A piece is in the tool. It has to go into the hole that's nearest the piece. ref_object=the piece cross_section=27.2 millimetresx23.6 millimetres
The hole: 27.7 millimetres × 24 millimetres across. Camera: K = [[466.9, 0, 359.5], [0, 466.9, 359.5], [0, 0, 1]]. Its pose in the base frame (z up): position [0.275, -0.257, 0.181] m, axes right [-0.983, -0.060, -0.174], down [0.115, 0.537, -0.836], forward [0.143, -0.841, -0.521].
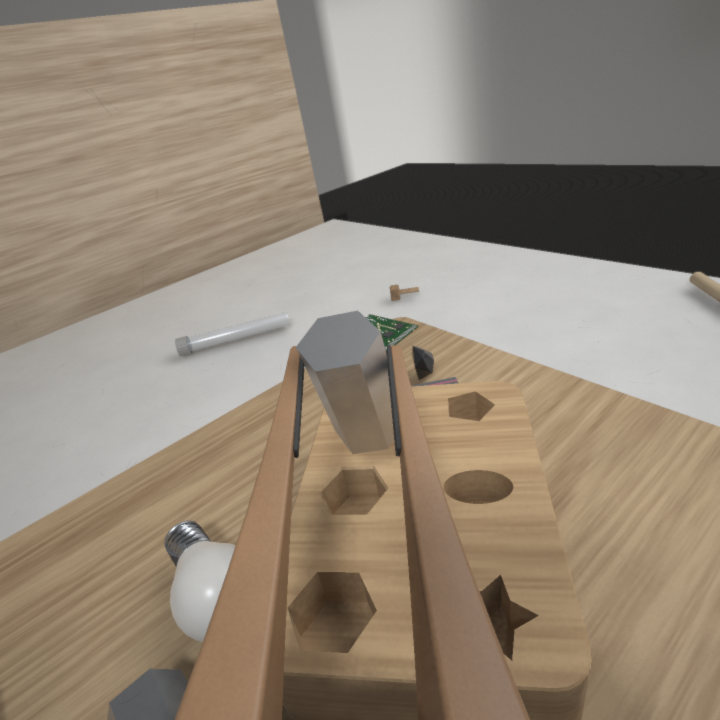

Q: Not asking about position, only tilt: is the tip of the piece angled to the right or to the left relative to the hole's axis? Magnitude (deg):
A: Right, 6°
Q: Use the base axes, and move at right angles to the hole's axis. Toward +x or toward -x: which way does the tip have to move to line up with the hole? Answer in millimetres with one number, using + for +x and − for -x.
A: +12
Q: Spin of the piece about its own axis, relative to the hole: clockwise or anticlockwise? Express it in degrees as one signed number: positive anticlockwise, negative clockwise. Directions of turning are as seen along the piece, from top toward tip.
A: +6
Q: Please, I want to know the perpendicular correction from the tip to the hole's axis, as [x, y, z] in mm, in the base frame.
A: [11.7, 3.6, 0.0]
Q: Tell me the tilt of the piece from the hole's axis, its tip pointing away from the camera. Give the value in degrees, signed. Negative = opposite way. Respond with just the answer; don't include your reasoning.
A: +14
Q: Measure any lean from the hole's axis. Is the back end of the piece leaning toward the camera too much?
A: Yes
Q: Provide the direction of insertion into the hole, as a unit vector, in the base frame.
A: [0.00, 0.00, -1.00]
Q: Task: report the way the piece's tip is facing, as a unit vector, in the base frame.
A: [-0.04, -0.26, -0.96]
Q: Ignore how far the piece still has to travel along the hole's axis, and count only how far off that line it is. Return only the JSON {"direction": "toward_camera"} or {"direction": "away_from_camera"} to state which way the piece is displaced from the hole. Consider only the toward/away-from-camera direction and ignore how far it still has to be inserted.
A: {"direction": "away_from_camera"}
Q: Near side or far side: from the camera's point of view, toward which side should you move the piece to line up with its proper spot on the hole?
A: Near side
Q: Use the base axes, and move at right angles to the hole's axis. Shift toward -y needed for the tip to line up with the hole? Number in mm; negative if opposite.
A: -4
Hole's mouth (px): x=352, y=489
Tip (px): x=369, y=425
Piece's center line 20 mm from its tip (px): x=357, y=393
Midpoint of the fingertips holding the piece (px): x=345, y=349
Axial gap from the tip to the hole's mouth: 30 mm
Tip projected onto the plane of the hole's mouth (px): x=381, y=480
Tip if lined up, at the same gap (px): x=338, y=434
